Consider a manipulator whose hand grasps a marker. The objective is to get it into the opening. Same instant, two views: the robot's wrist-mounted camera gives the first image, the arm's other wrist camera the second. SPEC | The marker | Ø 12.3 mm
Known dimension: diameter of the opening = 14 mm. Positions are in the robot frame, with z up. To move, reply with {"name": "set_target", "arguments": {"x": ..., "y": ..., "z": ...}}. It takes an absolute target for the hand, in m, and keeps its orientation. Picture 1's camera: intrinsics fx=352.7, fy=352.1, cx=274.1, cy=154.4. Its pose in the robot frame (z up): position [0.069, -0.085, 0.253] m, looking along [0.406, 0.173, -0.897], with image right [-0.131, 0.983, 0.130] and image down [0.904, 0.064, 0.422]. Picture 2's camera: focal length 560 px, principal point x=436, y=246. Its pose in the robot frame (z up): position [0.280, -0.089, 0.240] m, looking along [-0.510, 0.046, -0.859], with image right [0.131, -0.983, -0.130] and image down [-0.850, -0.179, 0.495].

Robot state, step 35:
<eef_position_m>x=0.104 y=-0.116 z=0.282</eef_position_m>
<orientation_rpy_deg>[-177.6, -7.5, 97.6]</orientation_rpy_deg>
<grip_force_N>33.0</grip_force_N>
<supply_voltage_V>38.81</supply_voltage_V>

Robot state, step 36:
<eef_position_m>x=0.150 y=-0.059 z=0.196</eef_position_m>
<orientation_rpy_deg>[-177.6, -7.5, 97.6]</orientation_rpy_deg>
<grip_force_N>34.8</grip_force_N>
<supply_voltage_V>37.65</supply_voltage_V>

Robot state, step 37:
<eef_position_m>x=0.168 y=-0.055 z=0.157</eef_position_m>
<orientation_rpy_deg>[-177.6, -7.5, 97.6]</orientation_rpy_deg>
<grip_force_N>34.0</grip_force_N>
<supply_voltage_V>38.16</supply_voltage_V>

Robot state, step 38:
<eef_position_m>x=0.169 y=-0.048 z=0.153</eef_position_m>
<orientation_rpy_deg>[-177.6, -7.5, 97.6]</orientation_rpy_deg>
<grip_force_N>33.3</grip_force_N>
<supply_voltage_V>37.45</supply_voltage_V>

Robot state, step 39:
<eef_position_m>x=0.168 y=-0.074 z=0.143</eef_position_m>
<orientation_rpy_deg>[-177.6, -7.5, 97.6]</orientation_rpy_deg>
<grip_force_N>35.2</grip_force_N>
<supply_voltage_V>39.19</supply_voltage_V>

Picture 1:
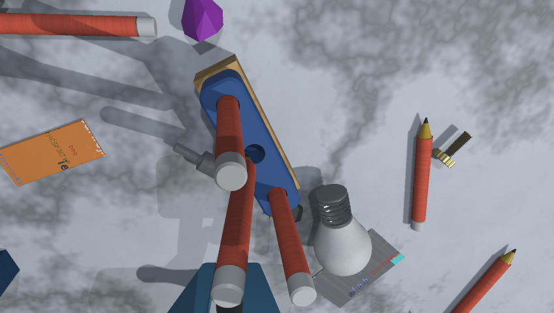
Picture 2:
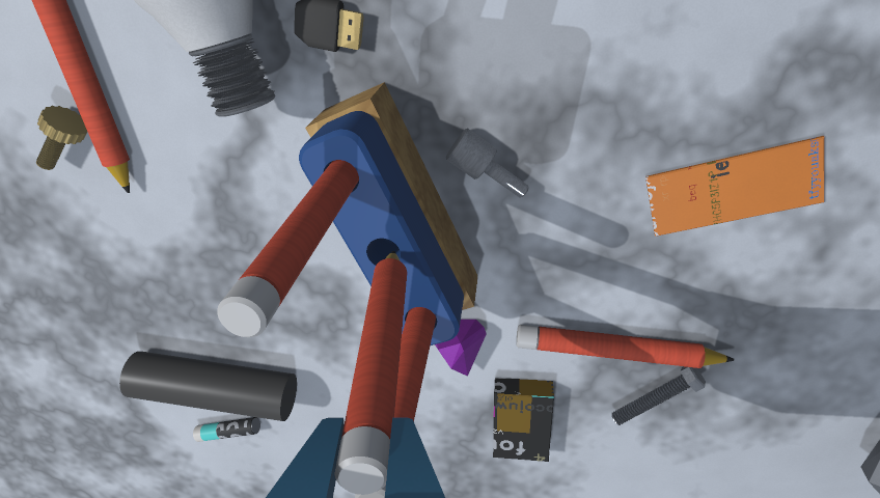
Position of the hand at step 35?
x=0.104 y=-0.116 z=0.282
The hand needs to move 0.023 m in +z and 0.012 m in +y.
{"name": "set_target", "arguments": {"x": 0.168, "y": -0.062, "z": 0.166}}
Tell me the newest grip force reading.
35.2 N
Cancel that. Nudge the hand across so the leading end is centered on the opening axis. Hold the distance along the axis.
{"name": "set_target", "arguments": {"x": 0.166, "y": -0.070, "z": 0.143}}
